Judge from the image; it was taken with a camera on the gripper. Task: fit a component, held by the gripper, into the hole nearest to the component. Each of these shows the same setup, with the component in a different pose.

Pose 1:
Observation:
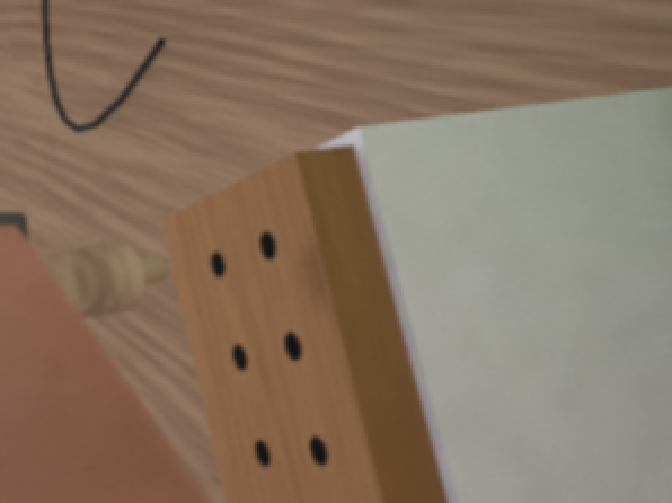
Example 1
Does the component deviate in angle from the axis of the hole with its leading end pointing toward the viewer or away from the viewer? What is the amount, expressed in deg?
Away, 15°

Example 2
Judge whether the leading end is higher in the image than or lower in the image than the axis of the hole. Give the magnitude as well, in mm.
0 mm

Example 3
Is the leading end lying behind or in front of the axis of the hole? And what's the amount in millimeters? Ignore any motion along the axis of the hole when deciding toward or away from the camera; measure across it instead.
In front, 4 mm

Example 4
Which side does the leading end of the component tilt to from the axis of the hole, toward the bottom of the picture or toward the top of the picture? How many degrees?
Up, 2°

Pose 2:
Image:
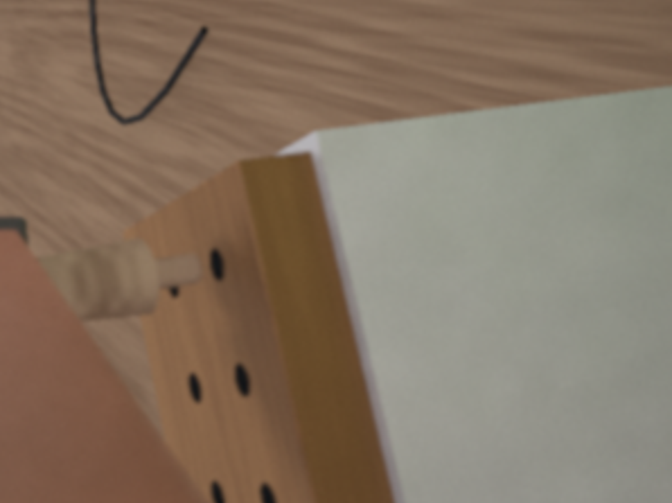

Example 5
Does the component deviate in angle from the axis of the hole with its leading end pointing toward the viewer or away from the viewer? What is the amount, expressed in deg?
0°

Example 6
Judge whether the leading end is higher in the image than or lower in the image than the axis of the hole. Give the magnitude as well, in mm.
0 mm

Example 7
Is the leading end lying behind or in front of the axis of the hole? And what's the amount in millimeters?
0 mm

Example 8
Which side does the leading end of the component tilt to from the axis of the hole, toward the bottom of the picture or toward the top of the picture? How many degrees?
0°
